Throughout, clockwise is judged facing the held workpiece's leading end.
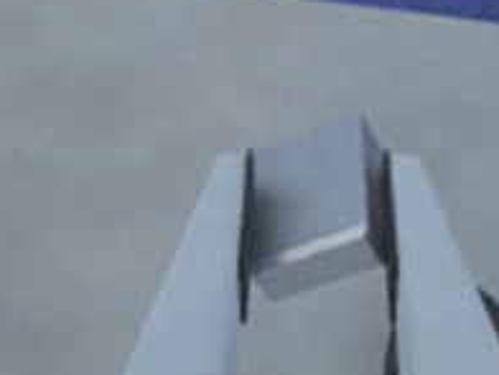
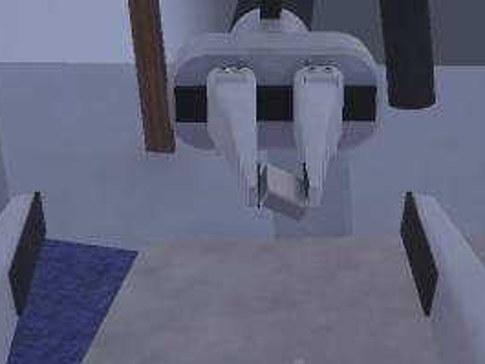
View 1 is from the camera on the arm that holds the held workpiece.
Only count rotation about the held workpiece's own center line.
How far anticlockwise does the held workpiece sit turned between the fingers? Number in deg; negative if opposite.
-25

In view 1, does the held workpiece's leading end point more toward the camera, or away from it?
Away

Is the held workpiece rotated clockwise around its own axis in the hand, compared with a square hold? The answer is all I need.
Yes
